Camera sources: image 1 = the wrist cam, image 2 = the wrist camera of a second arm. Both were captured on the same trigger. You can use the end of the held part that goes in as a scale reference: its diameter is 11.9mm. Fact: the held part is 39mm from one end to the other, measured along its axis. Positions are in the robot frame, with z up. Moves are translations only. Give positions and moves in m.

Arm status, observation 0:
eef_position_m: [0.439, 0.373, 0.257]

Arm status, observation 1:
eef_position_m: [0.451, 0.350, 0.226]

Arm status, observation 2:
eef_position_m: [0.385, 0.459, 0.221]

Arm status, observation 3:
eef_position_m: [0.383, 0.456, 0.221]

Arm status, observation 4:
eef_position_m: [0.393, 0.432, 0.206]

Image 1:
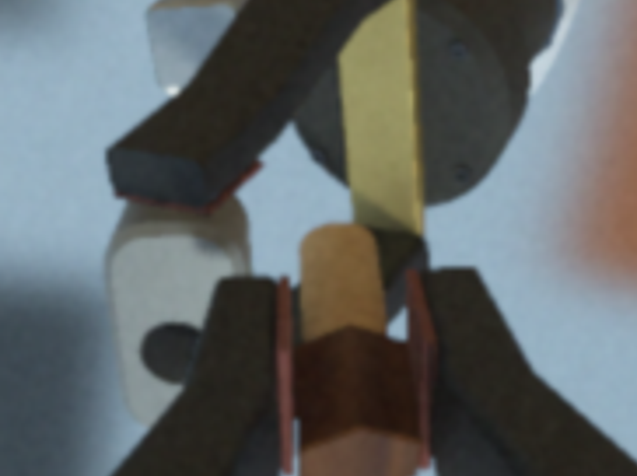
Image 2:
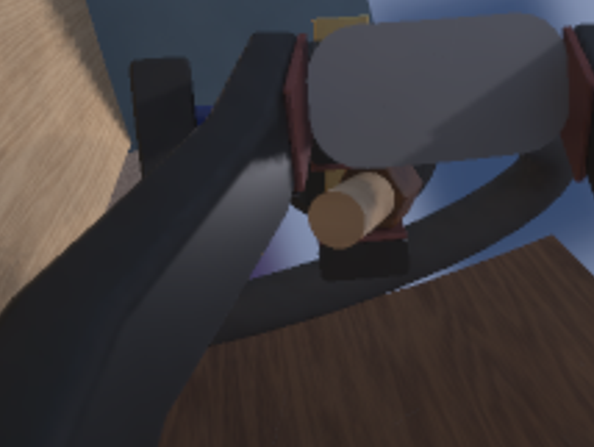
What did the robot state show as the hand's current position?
[0.393, 0.432, 0.206]
